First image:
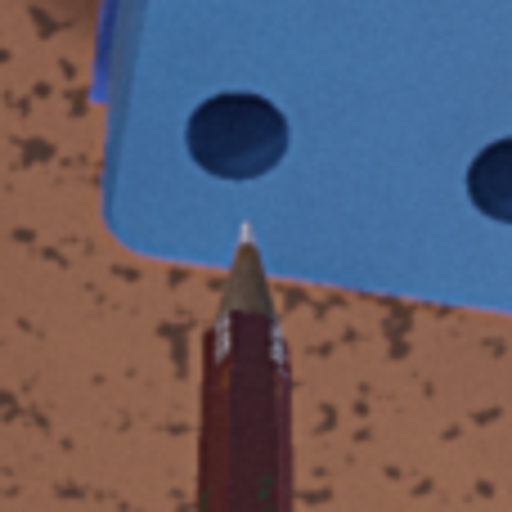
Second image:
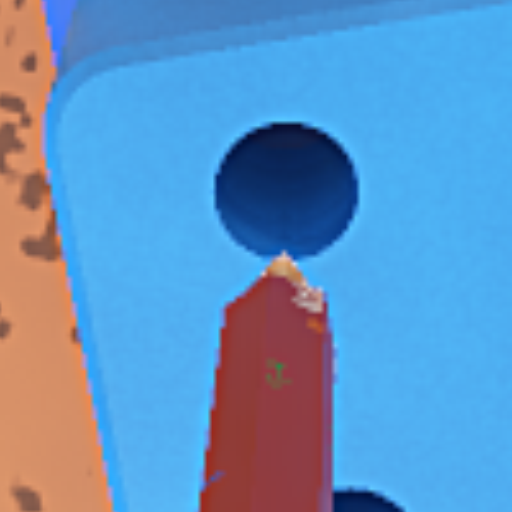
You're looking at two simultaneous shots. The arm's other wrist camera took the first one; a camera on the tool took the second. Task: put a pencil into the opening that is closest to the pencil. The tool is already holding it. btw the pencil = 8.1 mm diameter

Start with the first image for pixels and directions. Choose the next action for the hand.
Swing the pencil's tail end 2.3° right, pivoting on its leading end. Then guide it straight in.
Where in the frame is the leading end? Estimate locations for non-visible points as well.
(247, 226)
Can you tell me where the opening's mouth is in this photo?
(237, 136)
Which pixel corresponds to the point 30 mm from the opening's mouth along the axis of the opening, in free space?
(247, 317)
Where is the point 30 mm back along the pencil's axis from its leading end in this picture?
(245, 443)
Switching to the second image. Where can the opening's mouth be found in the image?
(286, 191)
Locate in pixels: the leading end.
(283, 259)
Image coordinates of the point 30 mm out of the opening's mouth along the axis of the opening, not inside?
(287, 313)
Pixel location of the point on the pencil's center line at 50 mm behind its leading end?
(268, 488)
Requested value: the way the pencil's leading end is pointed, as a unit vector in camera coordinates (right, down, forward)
[0.03, -0.22, 0.97]
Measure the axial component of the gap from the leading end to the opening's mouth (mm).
15.4 mm
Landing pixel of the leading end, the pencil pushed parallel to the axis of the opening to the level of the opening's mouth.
(283, 200)
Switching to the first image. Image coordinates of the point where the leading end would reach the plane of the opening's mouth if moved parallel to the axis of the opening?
(242, 140)
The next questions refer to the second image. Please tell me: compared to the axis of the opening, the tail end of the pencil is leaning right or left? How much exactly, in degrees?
Left, 1.1°
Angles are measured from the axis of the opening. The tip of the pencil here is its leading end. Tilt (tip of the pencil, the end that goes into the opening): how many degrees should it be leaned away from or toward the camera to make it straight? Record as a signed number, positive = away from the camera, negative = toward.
-2.0°
